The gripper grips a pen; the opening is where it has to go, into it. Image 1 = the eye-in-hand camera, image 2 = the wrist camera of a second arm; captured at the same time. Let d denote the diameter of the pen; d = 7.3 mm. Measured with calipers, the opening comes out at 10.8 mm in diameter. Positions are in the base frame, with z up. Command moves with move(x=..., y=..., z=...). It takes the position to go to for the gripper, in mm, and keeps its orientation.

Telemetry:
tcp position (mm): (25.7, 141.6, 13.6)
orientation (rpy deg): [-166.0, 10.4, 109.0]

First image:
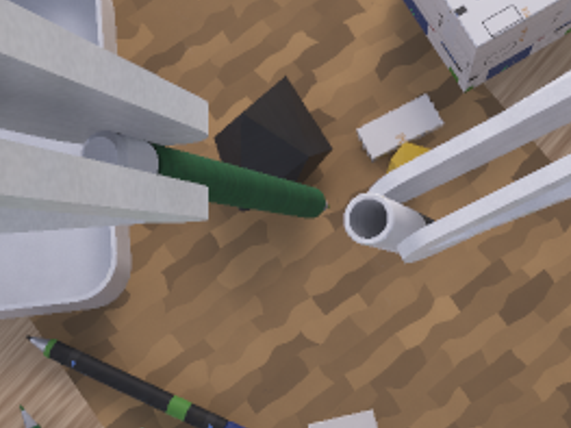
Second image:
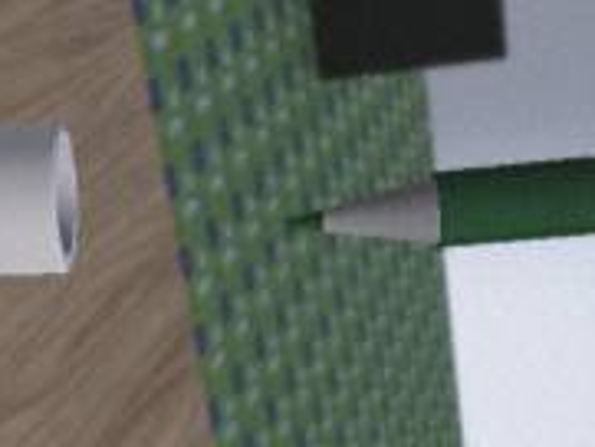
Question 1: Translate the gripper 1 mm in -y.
move(x=25.7, y=140.6, z=13.6)
